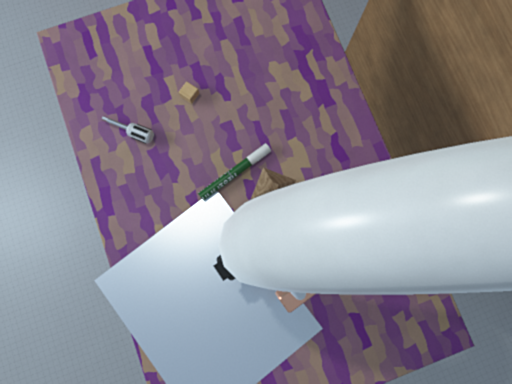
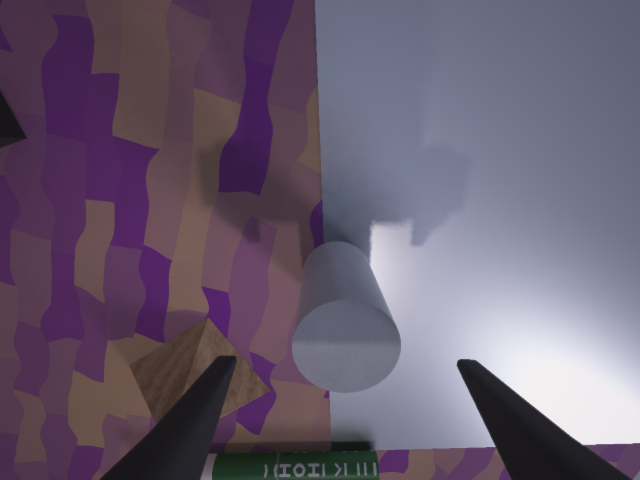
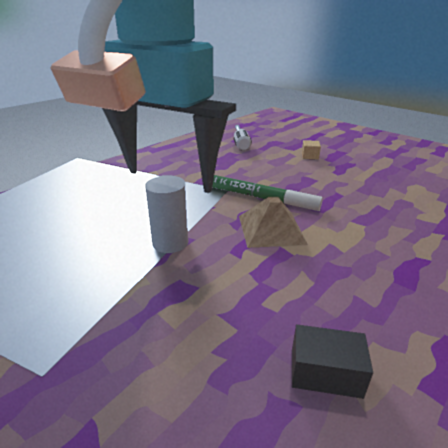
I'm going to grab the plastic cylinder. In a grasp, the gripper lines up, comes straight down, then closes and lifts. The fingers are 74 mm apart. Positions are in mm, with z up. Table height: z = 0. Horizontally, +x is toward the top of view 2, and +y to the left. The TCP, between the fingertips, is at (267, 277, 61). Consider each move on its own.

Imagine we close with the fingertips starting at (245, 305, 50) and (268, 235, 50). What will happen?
A finger catches its edge, and pushes it aside.

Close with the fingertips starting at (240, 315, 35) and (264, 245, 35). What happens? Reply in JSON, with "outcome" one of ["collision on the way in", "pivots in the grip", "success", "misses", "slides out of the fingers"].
{"outcome": "slides out of the fingers"}

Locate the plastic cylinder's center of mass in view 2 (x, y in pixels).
(340, 302)

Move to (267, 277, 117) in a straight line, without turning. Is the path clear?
Yes

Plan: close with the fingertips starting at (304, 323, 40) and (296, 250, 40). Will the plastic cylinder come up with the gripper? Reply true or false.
false

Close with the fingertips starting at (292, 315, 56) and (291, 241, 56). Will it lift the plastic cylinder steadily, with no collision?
No

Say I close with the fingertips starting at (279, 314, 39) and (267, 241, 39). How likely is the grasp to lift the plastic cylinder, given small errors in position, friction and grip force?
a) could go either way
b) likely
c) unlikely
b

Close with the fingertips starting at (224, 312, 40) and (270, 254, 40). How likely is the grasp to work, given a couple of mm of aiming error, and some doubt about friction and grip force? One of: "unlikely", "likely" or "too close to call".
unlikely

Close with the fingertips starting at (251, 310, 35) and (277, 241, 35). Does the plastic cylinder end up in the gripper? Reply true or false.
true

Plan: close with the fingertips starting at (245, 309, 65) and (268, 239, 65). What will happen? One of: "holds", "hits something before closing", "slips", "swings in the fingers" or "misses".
misses

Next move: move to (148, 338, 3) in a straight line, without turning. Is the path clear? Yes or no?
No
